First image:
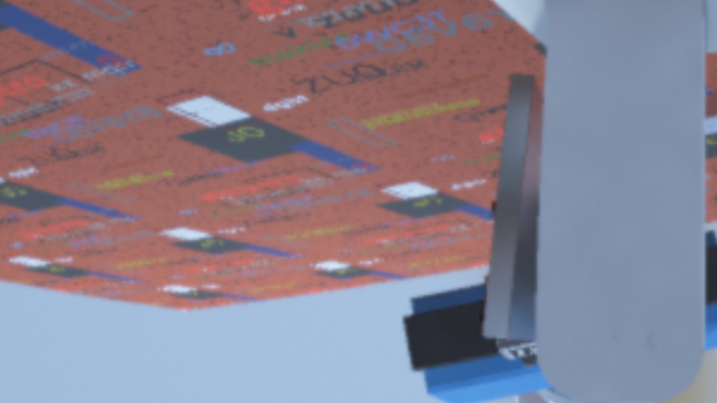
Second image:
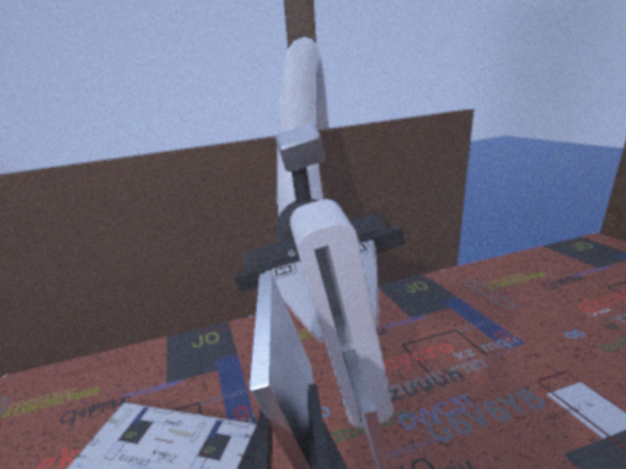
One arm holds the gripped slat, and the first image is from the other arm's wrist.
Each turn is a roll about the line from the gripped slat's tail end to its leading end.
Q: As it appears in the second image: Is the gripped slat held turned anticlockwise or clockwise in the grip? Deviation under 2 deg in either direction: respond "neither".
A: Anticlockwise

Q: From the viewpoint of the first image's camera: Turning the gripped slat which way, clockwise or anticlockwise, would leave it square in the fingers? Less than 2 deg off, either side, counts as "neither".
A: Anticlockwise

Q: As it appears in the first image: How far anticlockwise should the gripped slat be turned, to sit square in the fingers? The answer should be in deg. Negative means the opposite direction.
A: +18

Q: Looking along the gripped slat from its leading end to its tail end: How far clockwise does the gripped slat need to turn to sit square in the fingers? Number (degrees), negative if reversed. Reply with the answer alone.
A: -18
